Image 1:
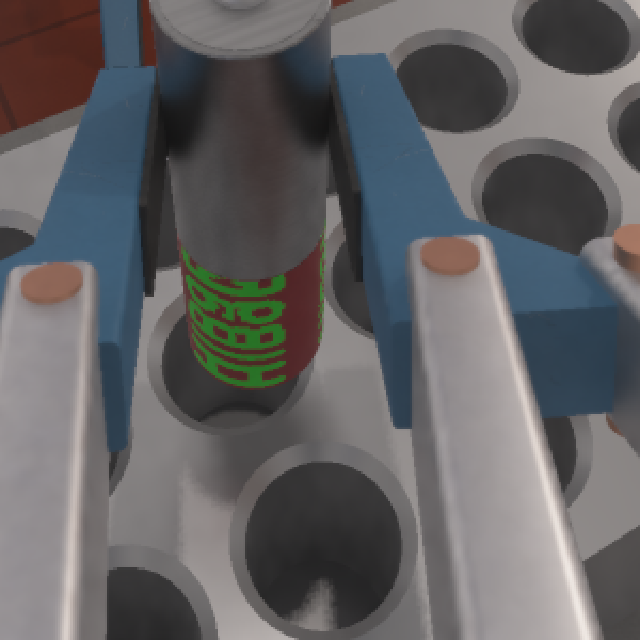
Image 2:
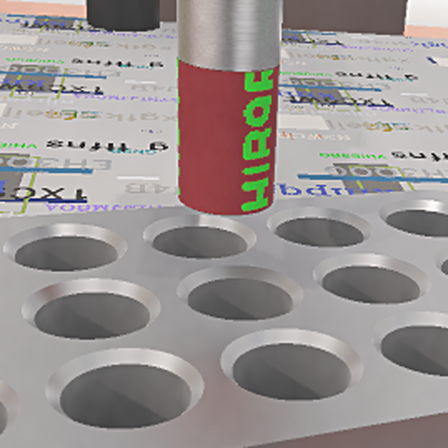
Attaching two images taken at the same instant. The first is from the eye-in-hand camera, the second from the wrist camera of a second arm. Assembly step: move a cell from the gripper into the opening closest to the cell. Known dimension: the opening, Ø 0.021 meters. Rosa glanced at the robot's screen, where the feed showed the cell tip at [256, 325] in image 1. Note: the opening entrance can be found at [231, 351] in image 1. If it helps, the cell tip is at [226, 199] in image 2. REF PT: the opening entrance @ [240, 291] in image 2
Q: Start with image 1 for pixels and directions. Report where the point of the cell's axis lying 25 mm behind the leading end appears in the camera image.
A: [251, 219]
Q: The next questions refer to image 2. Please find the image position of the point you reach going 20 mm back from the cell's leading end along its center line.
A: [228, 94]
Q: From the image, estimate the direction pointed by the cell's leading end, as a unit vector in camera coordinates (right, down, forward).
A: [-0.09, 0.85, 0.52]
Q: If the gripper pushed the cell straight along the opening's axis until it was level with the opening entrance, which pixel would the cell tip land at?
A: [224, 278]
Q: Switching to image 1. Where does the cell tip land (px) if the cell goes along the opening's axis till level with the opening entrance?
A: [258, 385]
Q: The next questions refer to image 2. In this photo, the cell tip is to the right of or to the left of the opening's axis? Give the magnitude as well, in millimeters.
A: 3.3 mm left
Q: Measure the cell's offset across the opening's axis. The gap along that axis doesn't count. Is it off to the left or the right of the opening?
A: left
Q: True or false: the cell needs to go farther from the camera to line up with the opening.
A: False
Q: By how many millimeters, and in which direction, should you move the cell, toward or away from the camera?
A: 5.9 mm toward the camera
